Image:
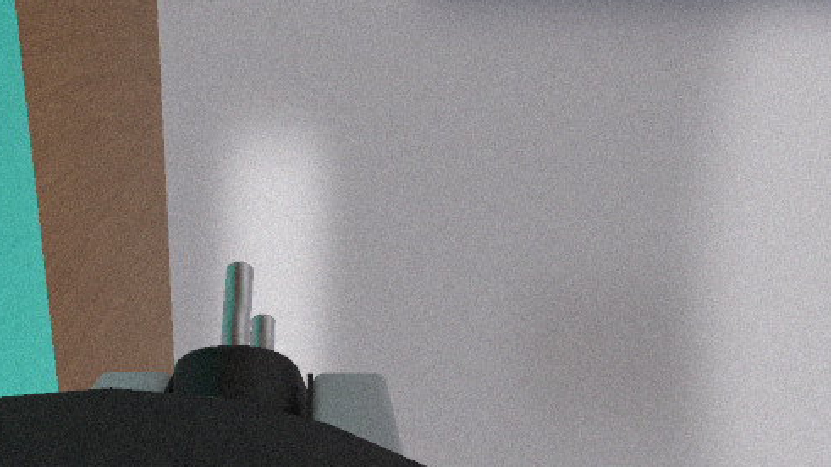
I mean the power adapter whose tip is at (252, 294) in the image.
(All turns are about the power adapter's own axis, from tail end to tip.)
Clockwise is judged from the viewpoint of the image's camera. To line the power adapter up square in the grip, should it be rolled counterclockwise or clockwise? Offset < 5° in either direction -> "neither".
clockwise

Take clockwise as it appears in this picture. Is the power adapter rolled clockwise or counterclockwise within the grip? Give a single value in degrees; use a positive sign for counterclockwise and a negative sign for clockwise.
8

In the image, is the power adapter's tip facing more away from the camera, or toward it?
away
